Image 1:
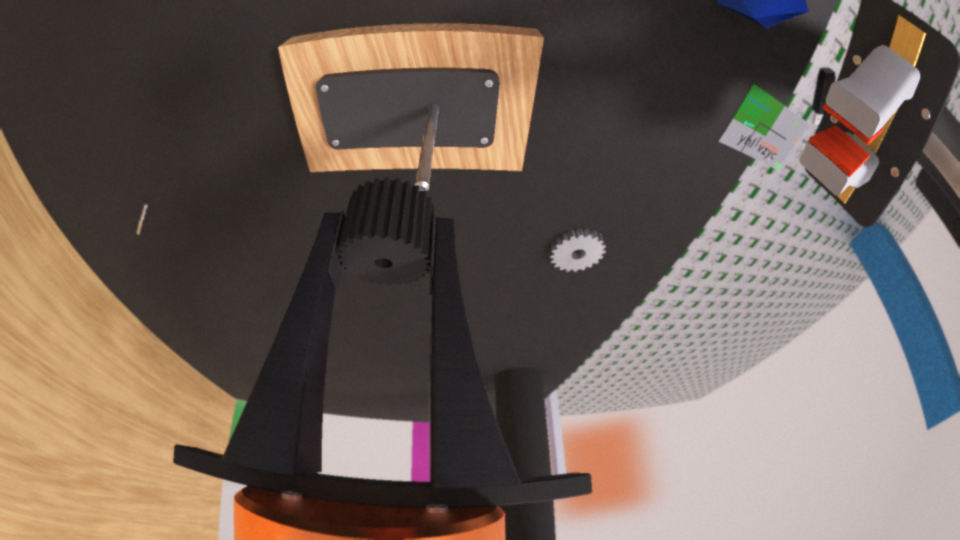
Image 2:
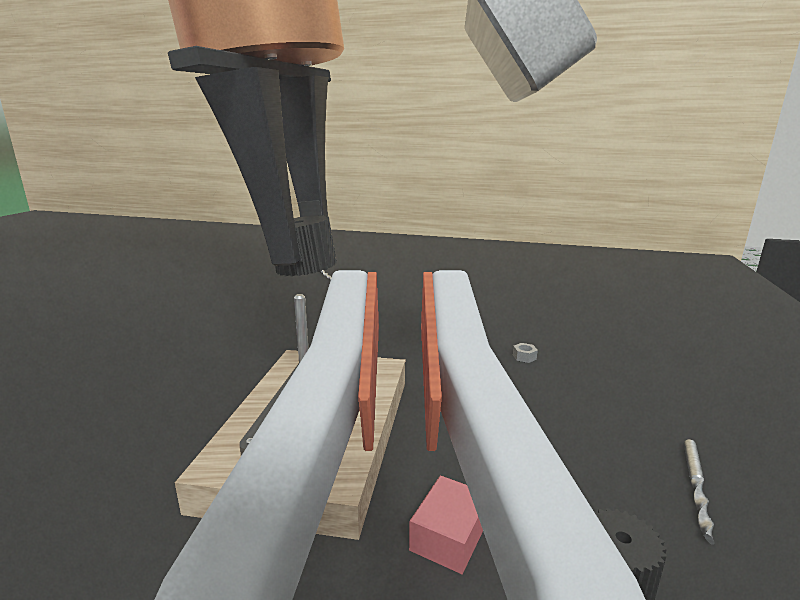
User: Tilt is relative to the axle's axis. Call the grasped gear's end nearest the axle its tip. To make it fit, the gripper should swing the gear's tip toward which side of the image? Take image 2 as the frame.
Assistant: Left
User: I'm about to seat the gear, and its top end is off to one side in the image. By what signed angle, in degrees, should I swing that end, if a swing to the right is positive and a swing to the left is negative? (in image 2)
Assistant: 6.9°
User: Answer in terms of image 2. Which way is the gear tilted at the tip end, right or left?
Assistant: Right
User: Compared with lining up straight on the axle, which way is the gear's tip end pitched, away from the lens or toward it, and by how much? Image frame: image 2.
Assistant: Toward the lens, 2.3°
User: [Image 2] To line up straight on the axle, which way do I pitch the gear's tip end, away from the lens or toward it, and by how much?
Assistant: Away from the lens, 2.3°
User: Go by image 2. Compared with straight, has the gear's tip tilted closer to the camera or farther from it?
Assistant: Closer to the camera.
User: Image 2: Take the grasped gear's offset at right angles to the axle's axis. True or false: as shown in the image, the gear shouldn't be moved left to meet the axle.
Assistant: False
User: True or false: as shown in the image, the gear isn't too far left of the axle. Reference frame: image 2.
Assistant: True
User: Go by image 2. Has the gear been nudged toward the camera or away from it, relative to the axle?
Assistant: Away from it
